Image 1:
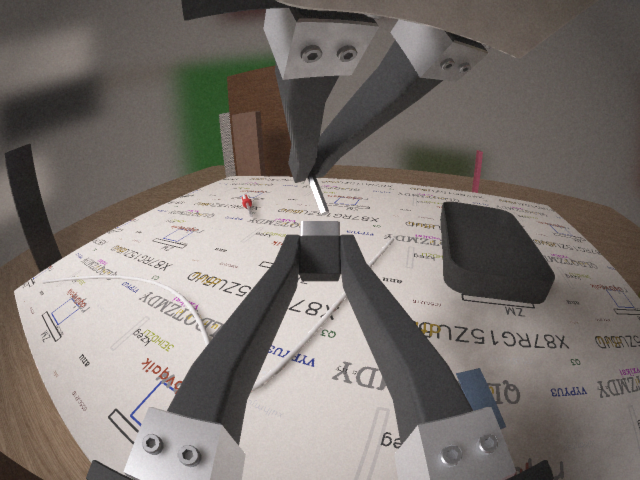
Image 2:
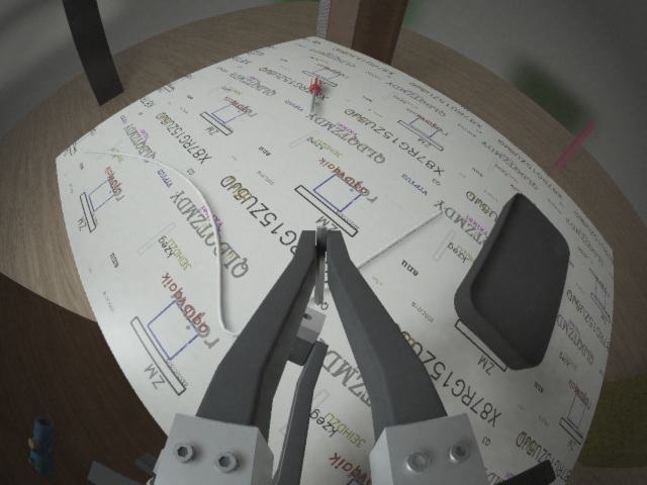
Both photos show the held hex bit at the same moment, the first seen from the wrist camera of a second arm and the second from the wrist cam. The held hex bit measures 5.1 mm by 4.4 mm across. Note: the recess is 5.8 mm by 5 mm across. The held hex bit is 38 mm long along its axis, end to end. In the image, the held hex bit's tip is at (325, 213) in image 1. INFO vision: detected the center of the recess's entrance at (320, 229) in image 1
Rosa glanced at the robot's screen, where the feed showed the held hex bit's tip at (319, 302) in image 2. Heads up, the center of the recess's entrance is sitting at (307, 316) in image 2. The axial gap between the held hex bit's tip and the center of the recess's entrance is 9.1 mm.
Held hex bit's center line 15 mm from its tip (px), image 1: (315, 188)
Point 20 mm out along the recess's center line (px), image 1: (320, 193)
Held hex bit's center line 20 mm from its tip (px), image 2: (320, 265)
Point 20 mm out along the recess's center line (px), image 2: (321, 283)
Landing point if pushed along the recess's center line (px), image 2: (312, 317)
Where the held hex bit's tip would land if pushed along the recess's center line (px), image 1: (325, 230)
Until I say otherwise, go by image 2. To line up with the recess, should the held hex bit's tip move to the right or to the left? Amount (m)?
Left, 0.0025 m
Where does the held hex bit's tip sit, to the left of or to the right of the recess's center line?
Right
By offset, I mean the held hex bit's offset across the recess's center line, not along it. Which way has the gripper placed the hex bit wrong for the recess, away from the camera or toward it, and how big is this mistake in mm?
Away from the camera, 1.6 mm.
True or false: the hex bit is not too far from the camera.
False
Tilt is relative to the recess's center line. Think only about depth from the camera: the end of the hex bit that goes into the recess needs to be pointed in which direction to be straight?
Toward the camera
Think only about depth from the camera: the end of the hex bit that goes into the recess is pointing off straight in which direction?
Away from the camera
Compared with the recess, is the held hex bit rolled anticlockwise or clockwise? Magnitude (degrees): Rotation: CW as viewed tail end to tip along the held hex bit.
Hard to tell from this view: probably between 6° clockwise and 40° anticlockwise. A closer look or another angle would help.
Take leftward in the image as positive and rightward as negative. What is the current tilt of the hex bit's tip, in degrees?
-19°
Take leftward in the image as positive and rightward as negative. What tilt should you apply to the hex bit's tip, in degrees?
19°
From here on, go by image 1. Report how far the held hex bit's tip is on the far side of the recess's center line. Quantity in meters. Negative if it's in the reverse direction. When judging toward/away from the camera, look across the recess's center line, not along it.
+0.0017
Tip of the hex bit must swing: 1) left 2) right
1
